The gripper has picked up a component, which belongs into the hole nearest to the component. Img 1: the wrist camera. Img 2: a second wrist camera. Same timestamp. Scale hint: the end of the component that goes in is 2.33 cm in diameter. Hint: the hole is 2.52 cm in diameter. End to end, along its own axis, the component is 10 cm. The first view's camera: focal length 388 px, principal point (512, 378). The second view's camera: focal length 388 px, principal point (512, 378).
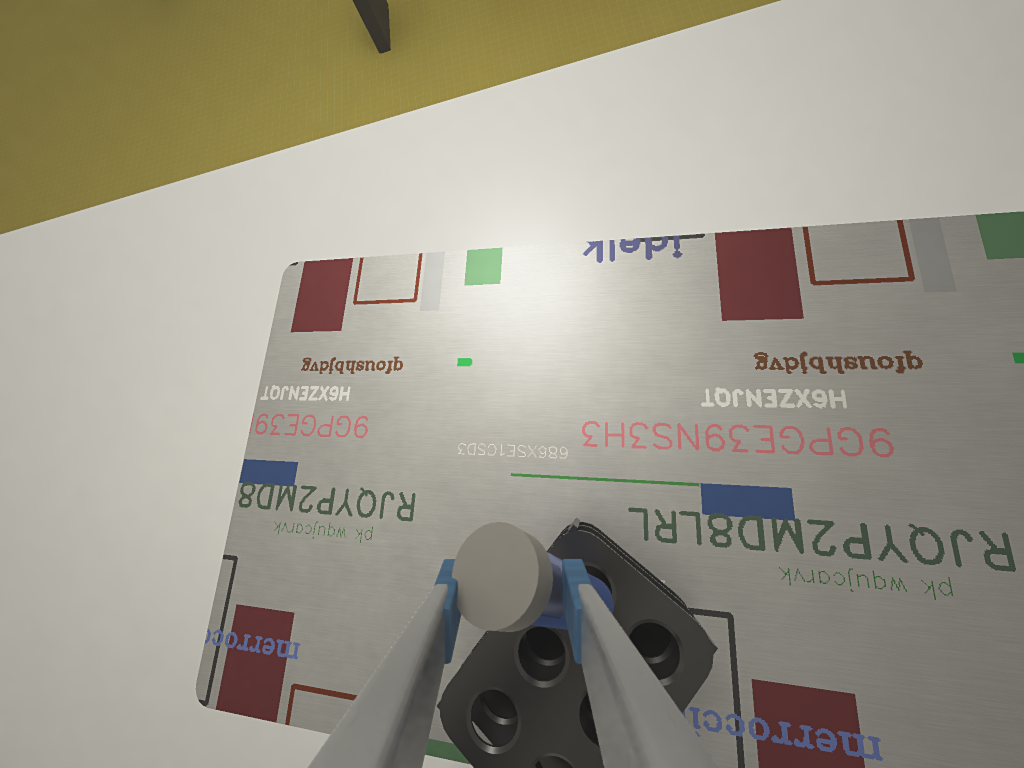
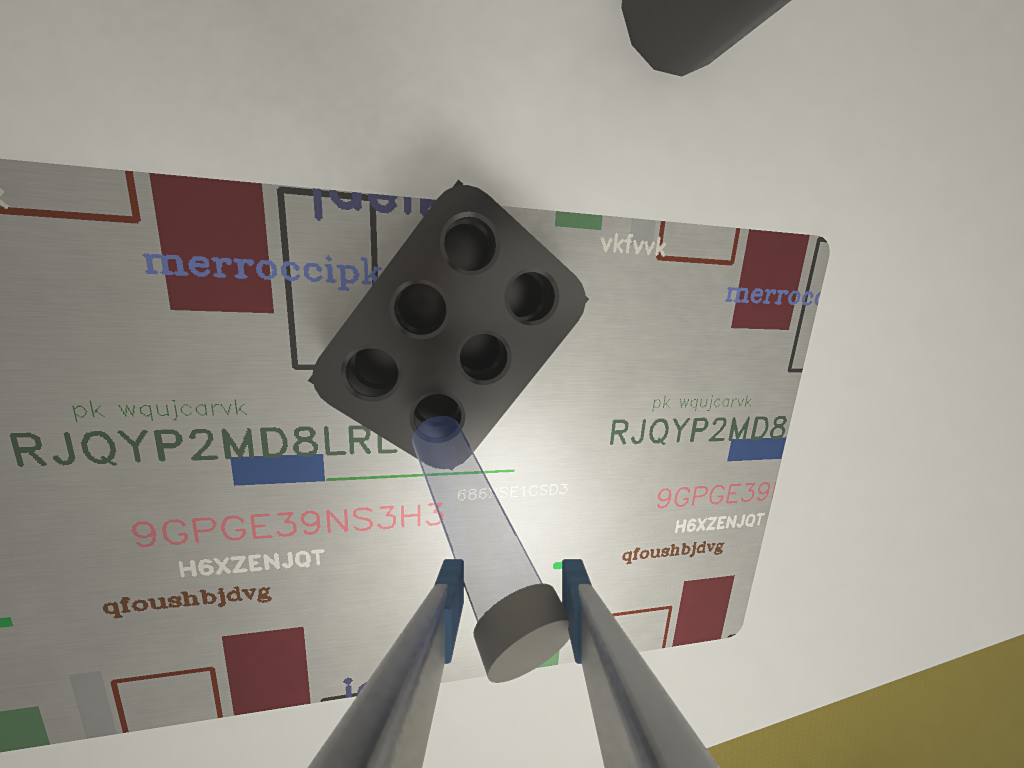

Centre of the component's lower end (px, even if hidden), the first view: (589, 603)
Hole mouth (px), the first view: (587, 592)
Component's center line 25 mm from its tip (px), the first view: (573, 598)
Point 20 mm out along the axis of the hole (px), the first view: (587, 603)
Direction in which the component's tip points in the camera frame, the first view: [0.42, 0.52, 0.74]
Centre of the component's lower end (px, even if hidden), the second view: (436, 434)
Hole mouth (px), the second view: (437, 417)
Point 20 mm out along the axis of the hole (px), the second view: (438, 431)
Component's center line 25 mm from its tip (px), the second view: (452, 470)
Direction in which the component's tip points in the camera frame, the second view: [-0.42, -0.52, 0.74]
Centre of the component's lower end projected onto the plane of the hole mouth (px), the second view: (435, 418)
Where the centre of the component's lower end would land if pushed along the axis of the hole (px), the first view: (590, 590)
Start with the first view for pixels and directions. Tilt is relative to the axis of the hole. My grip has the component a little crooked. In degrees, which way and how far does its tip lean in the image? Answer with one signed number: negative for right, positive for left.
-14°
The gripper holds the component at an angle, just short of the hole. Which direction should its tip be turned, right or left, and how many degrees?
Left, 14 degrees
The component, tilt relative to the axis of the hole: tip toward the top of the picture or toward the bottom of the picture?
Down
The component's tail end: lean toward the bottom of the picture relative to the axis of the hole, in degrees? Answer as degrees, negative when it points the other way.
-19
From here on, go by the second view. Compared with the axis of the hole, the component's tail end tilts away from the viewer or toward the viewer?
Away
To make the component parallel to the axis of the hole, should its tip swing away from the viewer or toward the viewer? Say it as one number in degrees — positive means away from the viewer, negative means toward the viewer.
19
